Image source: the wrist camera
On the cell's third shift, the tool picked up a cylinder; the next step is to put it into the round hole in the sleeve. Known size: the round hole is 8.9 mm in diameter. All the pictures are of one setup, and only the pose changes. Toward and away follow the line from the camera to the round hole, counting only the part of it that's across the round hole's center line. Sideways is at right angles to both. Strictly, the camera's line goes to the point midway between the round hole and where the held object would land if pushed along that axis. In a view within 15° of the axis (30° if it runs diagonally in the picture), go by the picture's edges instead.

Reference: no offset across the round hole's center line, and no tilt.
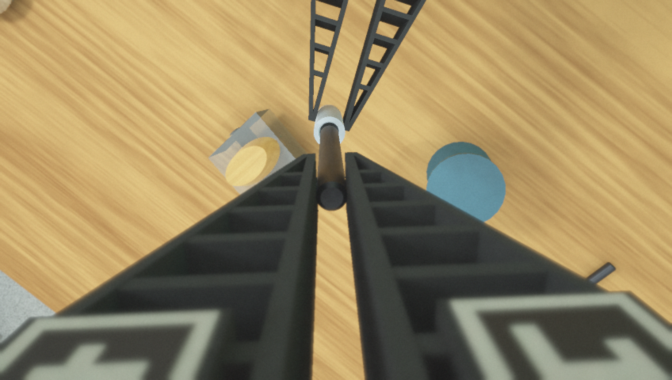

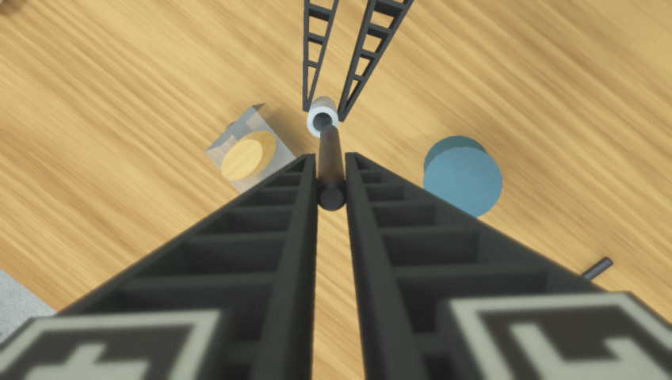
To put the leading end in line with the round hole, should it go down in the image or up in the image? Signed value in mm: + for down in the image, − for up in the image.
-4.0

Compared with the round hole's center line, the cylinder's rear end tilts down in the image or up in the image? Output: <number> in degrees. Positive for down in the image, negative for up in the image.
0

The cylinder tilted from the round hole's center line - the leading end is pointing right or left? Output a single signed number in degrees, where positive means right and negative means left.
0

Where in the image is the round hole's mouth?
[322, 122]

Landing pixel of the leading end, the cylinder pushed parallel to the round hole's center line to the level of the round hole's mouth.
[329, 131]

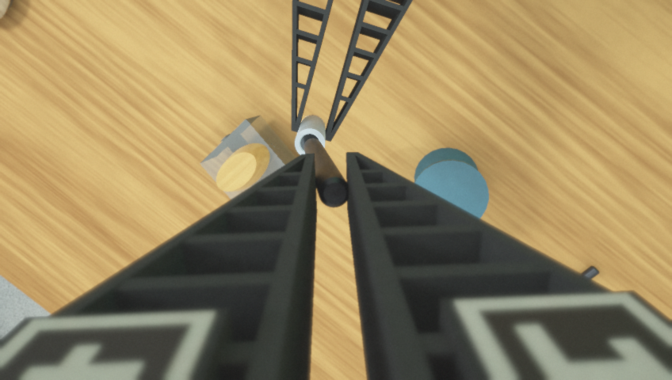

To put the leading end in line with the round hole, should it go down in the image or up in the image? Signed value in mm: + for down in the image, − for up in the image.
+0.6

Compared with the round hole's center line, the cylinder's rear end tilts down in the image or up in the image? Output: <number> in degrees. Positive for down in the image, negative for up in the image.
-5

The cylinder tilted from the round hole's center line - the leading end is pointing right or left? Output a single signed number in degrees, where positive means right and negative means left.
-6

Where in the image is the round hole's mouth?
[309, 143]

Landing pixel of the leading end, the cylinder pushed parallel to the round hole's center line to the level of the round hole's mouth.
[313, 142]

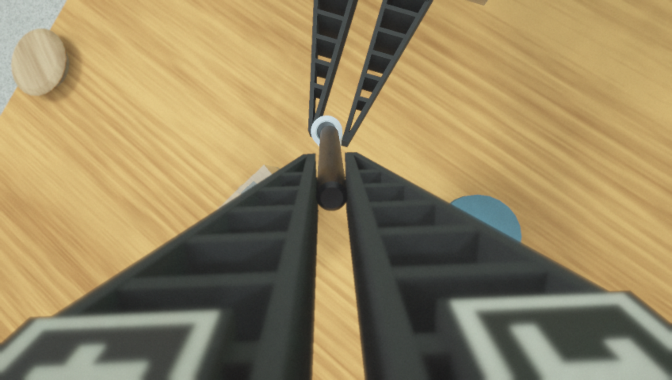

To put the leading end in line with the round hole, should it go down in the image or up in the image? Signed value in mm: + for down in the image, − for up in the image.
-1.7

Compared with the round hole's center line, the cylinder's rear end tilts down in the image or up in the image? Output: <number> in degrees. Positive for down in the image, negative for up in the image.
+17

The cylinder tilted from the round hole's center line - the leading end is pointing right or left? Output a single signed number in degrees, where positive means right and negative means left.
-3

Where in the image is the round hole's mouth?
[326, 131]

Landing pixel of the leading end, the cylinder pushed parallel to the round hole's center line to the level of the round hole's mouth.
[329, 135]

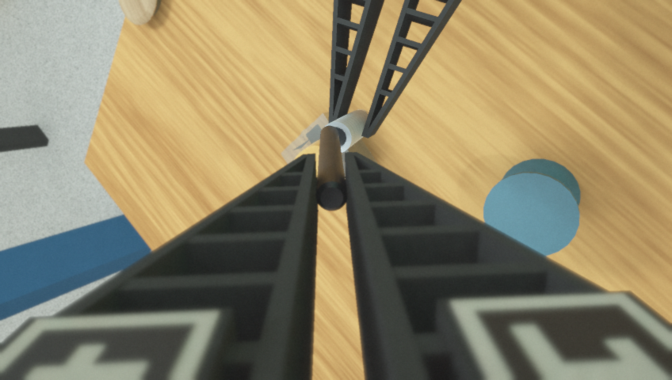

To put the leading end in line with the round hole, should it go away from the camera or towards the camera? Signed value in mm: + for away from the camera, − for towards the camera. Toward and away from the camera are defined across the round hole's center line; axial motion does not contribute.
-1.4

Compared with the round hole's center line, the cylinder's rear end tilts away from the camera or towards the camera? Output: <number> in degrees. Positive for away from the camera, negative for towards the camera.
-17

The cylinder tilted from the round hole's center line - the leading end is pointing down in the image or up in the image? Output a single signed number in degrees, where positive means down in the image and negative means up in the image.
-11

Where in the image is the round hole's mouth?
[336, 137]

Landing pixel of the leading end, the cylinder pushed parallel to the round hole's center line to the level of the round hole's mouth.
[330, 133]

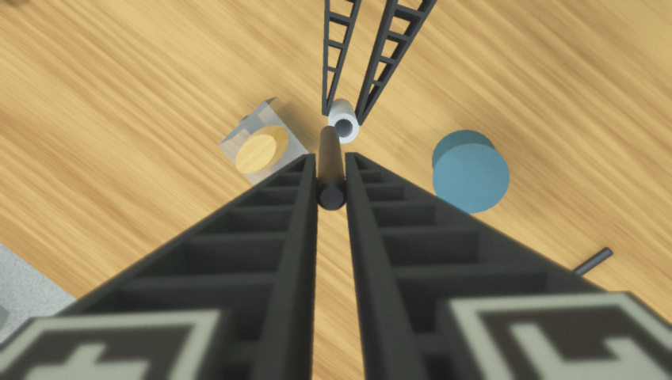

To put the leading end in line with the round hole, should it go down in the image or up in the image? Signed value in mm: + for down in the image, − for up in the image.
+0.1

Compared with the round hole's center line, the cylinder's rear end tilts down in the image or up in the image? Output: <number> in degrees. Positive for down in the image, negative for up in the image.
-3

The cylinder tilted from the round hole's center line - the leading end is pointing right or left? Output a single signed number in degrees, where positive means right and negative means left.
0

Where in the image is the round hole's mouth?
[343, 128]

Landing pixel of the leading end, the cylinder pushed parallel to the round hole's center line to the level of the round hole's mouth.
[329, 128]

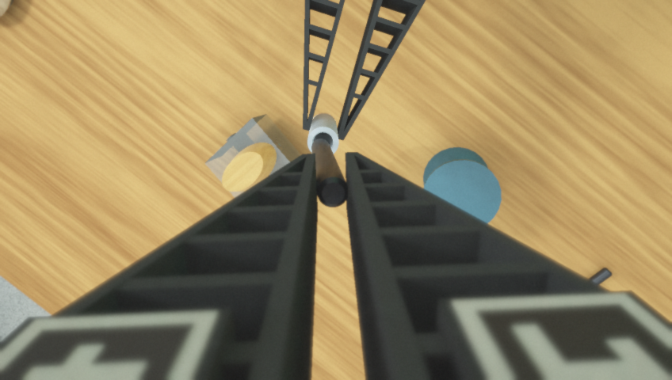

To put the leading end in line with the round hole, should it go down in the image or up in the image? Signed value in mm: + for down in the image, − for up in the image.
-1.5

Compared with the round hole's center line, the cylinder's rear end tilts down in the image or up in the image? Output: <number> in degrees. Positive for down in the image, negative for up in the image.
-5

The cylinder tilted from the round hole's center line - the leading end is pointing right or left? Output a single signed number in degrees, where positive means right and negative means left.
-3

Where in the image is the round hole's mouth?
[323, 142]

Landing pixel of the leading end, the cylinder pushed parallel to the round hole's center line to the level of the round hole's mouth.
[320, 145]

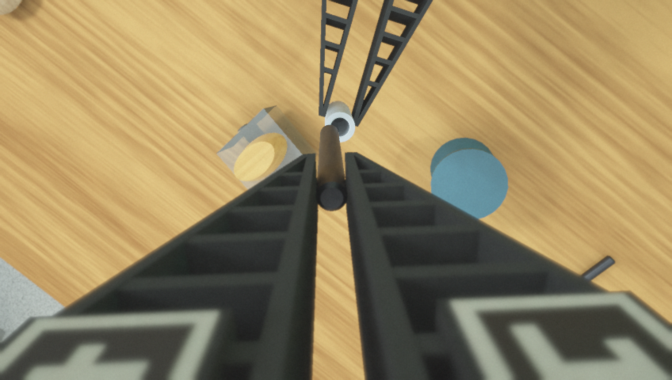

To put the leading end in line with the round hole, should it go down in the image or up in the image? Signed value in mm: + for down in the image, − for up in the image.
-0.5

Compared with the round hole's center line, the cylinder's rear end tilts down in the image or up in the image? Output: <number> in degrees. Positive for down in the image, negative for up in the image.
0

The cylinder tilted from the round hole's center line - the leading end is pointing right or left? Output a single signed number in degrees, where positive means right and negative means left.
0

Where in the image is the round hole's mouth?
[339, 127]

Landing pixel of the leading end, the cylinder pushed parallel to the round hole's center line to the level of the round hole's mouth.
[329, 128]
